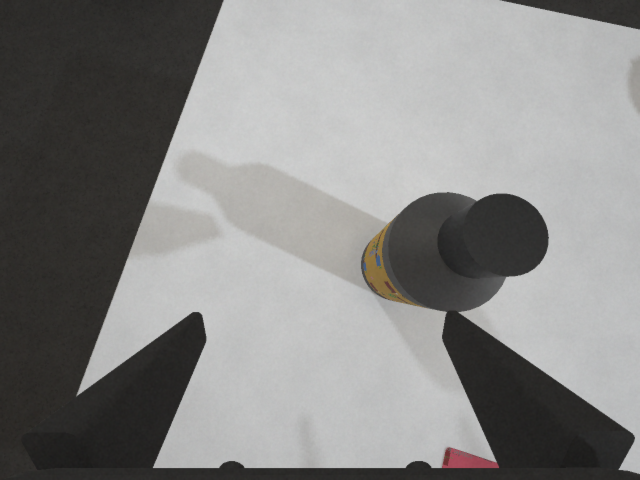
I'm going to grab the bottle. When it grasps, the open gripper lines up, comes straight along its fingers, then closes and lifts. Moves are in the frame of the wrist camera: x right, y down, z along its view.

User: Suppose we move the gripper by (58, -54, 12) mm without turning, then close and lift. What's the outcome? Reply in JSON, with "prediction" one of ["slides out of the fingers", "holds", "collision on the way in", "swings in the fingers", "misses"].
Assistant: {"prediction": "holds"}

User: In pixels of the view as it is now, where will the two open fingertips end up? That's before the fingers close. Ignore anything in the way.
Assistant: (345, 198) and (562, 196)

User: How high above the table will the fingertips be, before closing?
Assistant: 114 mm

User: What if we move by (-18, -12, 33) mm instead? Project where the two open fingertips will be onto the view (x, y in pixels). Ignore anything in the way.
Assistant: (195, 283) and (381, 282)

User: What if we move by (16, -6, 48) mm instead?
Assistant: (265, 291) and (434, 290)

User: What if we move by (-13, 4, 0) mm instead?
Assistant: (172, 336) and (411, 334)

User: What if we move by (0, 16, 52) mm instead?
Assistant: (240, 327) and (405, 326)

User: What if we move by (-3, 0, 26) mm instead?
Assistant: (219, 310) and (415, 309)

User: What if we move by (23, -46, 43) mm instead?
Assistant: (276, 220) and (451, 218)

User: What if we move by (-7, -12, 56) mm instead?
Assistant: (229, 278) and (391, 277)

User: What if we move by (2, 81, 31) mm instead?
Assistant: (232, 465) and (420, 465)
